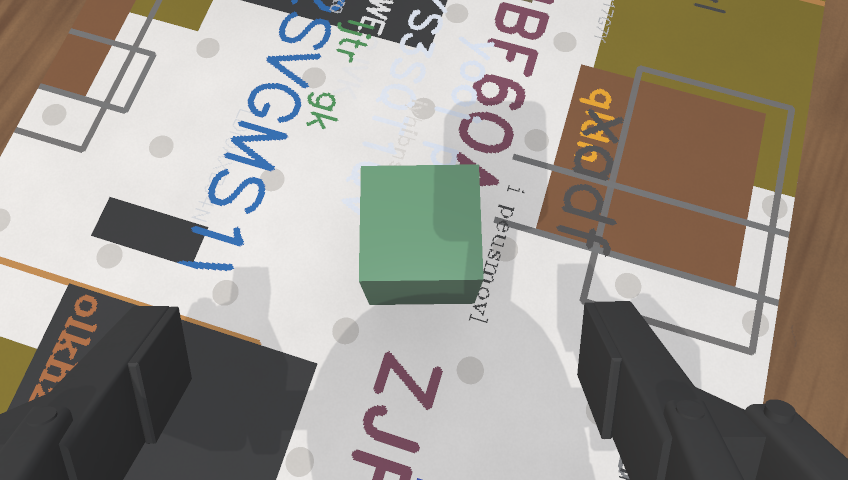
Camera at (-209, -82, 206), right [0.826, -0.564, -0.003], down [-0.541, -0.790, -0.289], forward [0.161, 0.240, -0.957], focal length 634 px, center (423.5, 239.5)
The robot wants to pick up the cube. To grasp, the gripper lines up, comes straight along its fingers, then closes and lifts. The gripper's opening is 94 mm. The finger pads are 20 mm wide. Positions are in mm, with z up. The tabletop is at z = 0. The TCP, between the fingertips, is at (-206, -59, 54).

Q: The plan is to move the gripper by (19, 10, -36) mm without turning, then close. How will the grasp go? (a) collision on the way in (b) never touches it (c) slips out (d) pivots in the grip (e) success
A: e
